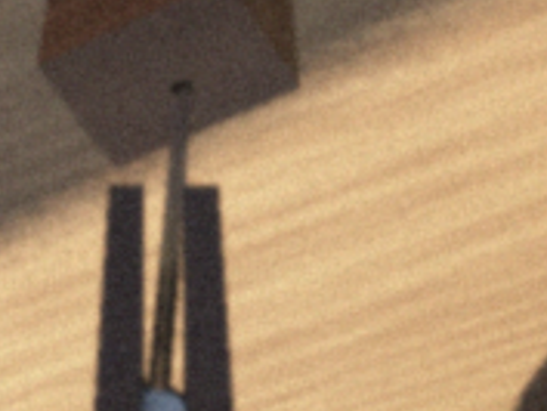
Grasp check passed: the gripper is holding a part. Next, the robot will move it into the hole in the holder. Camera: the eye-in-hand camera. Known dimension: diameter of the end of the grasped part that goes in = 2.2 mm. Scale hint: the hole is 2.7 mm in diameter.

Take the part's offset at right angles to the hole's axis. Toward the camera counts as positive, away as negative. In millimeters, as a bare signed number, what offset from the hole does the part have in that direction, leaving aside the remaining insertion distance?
2.6
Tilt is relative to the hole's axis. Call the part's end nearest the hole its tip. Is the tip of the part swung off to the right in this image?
Yes.
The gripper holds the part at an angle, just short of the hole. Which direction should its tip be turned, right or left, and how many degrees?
Left, 3 degrees
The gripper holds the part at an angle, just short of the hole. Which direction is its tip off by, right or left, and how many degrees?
Right, 3 degrees
